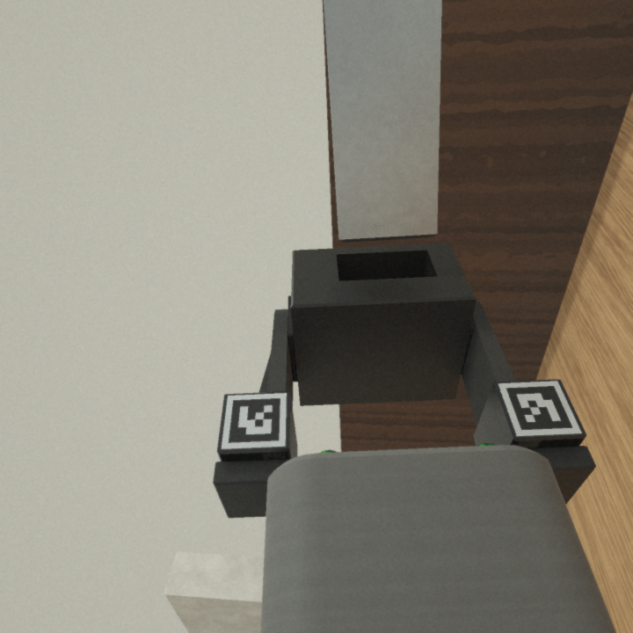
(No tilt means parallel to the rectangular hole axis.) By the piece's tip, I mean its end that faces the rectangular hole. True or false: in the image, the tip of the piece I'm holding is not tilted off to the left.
True
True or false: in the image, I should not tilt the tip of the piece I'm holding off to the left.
False
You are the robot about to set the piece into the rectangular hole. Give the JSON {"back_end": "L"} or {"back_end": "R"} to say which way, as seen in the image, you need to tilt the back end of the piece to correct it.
{"back_end": "R"}
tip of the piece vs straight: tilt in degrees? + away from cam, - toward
-15°
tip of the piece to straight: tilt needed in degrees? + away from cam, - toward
+15°
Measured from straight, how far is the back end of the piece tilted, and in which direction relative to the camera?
15°, away from the camera
